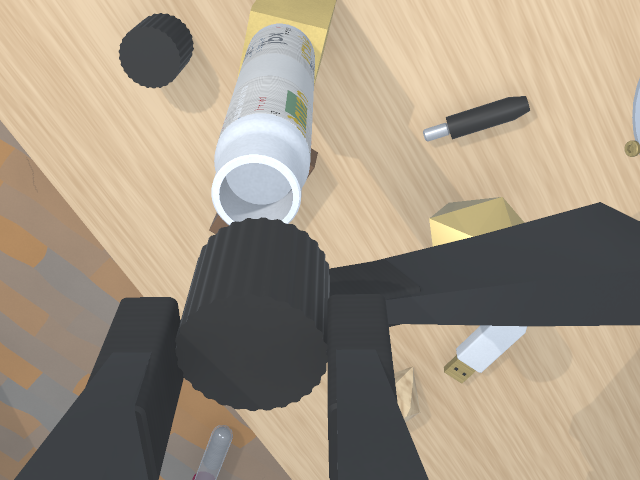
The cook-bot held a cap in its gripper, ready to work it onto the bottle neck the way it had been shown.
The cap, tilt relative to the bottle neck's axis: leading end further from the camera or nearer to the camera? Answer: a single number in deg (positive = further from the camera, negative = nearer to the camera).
-2
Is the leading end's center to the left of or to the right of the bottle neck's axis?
Right
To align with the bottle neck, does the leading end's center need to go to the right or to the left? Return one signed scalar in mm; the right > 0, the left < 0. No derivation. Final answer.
-3.9
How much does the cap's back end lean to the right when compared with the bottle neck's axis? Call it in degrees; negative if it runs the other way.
0
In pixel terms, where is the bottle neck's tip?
(256, 196)
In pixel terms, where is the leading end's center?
(263, 274)
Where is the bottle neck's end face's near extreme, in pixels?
(261, 157)
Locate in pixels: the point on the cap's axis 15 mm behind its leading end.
(256, 325)
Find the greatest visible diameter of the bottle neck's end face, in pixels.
87
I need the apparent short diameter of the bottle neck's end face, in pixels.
76
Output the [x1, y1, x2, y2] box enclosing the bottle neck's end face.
[212, 157, 299, 233]
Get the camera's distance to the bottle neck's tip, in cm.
16.8 cm
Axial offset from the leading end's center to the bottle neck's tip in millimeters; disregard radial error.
31.5 mm
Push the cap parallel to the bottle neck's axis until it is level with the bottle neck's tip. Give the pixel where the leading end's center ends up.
(273, 196)
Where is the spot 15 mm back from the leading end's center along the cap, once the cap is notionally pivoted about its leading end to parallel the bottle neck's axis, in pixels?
(257, 322)
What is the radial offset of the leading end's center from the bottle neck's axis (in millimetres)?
3.9
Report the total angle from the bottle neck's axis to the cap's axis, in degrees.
2
